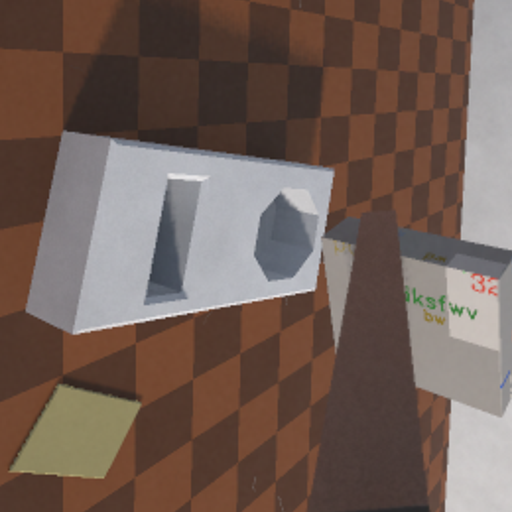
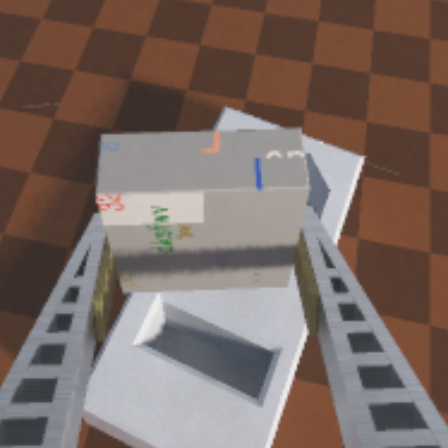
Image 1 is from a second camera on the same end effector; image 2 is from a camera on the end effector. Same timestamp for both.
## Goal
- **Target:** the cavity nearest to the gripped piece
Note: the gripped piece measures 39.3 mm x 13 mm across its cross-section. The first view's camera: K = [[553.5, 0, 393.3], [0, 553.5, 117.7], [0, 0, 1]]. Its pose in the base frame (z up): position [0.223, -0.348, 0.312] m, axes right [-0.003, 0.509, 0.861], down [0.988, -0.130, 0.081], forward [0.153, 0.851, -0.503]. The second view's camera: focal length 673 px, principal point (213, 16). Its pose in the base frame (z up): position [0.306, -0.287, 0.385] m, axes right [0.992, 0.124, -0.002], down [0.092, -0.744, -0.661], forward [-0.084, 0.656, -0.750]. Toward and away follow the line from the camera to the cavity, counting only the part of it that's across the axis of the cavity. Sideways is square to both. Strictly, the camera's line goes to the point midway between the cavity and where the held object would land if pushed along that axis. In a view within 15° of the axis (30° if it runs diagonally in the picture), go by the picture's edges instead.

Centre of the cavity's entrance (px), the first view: (178, 237)
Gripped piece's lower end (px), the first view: (341, 286)
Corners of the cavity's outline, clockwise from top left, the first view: (171, 179), (205, 181), (185, 293), (149, 299)
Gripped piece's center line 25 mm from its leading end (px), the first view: (416, 308)
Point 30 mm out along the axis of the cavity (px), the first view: (238, 254)
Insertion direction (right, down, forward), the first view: [-0.86, -0.08, 0.50]
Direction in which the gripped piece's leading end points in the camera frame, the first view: [-0.86, -0.08, 0.50]
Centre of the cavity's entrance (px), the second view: (207, 346)
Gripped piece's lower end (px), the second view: (205, 263)
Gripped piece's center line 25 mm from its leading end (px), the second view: (203, 219)
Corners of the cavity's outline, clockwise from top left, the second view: (161, 298), (274, 350), (258, 398), (140, 341)
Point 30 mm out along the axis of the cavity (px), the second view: (206, 316)
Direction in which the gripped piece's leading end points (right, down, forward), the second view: [0.00, 0.66, 0.75]
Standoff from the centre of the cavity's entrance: 73.0 mm
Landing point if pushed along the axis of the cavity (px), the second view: (207, 349)
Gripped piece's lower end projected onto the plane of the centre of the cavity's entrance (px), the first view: (176, 239)
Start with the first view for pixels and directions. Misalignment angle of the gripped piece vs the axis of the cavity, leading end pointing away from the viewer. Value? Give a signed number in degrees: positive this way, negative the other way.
0
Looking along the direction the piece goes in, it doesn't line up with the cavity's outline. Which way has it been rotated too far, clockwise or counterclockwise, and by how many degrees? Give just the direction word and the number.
counterclockwise 26
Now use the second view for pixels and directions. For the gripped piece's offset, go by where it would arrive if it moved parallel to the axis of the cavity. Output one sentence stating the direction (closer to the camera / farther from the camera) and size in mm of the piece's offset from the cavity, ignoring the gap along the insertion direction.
The piece is 1.1 mm closer to the camera.
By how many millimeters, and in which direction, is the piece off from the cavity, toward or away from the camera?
1.1 mm toward the camera
